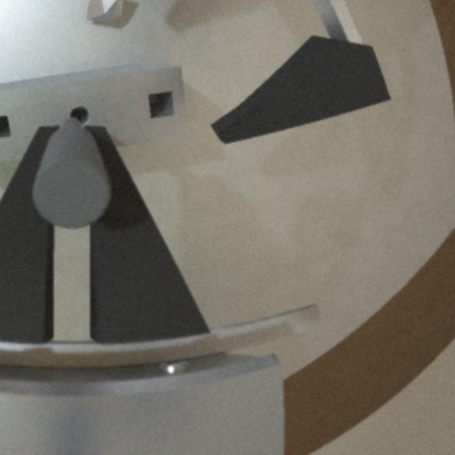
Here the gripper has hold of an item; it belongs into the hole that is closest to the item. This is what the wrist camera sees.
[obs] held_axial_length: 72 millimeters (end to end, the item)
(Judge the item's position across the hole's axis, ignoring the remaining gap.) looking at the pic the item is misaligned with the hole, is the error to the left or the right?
to the left

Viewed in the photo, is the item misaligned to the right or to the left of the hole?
Left

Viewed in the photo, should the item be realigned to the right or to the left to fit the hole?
Right

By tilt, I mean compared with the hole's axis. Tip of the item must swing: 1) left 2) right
2

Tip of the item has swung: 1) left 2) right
1

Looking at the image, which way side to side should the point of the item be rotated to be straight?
Right

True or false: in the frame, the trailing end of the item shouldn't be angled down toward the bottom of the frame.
False

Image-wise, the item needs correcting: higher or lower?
Higher
